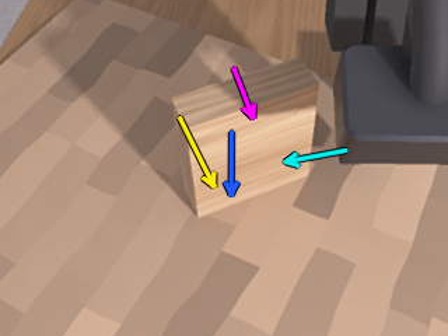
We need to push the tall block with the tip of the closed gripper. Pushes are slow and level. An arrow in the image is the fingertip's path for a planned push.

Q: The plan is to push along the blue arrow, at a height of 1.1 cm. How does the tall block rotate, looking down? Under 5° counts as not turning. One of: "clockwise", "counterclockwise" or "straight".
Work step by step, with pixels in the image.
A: The push goes from (231, 132) to (231, 194).
In the image, it goes mostly down.
The center of mass is at (246, 140). Projected to the push's height, it's at (247, 170).
The push's line passes left of the center of mass.
Pushing down, left of the center of mass, turns it counterclockwise.
Answer: counterclockwise
